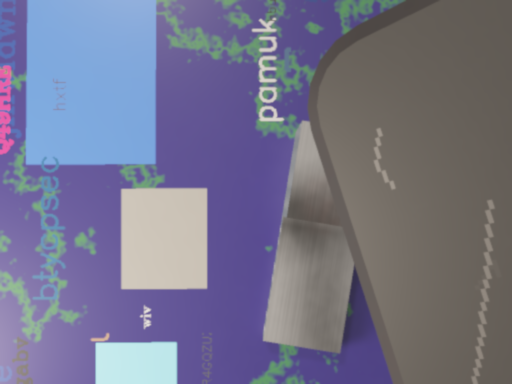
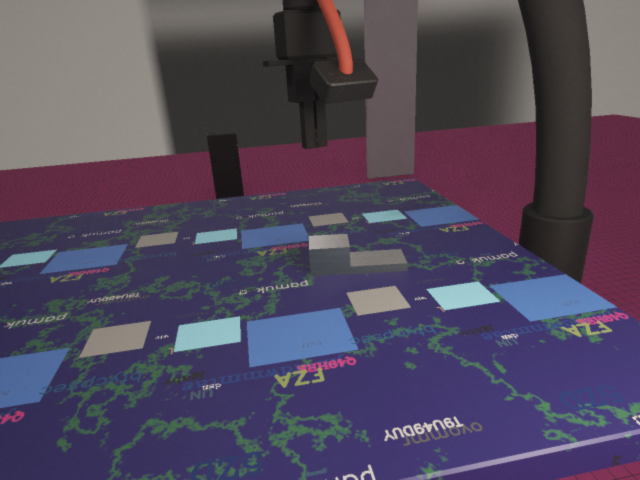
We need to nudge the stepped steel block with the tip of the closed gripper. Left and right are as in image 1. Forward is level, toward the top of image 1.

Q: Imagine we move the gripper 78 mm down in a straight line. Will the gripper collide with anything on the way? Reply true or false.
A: false
